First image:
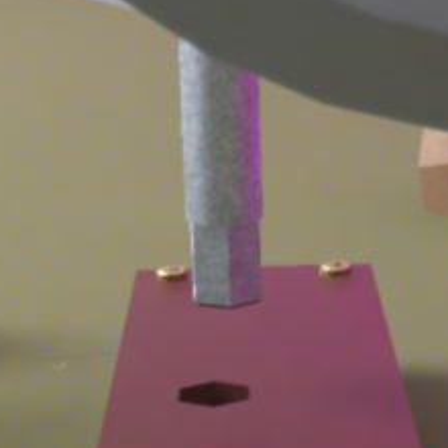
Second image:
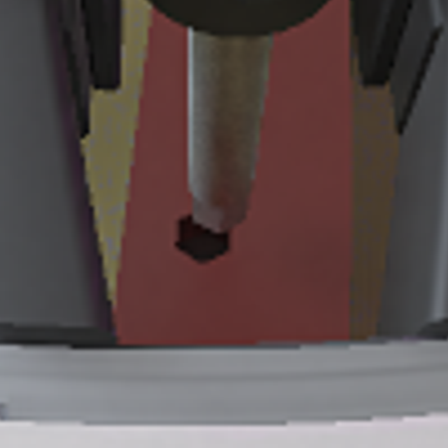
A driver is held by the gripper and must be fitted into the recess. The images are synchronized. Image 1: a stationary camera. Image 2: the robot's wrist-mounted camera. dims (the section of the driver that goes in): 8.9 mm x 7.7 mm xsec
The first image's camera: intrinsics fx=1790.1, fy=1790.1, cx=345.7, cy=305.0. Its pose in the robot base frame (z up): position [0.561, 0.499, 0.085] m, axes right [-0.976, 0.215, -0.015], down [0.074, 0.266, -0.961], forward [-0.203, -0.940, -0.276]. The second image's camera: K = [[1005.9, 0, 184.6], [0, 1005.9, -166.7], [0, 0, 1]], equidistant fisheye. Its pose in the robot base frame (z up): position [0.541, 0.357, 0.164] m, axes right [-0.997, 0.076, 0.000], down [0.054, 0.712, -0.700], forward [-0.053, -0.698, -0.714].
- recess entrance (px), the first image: [214, 393]
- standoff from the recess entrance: 11.5 mm
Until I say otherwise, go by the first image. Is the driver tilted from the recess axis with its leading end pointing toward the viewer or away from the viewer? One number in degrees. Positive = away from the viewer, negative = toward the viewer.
0
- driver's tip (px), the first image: [227, 300]
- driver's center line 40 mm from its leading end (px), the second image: [229, 65]
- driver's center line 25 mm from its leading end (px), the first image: [220, 87]
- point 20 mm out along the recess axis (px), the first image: [208, 229]
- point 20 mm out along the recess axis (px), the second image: [206, 182]
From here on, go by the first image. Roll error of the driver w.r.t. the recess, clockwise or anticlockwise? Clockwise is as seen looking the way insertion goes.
anticlockwise
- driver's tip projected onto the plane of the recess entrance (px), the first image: [230, 393]
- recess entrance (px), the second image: [204, 235]
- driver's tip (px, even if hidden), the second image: [218, 207]
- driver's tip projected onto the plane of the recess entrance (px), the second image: [216, 236]
